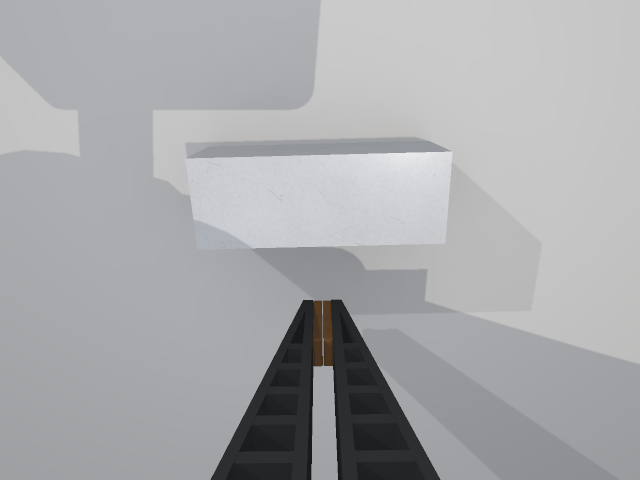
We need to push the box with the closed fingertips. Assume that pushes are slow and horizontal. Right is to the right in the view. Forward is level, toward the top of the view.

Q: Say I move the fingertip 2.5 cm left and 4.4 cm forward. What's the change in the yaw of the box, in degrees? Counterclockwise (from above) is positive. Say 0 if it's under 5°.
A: -37

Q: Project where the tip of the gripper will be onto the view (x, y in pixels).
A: (228, 161)

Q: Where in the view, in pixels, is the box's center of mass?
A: (319, 192)

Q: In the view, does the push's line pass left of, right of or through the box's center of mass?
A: Left of it

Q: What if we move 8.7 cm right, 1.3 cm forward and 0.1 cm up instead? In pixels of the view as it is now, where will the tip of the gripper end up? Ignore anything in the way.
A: (629, 272)

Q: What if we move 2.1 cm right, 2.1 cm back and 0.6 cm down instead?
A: (387, 360)

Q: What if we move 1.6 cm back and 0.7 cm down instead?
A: (322, 345)
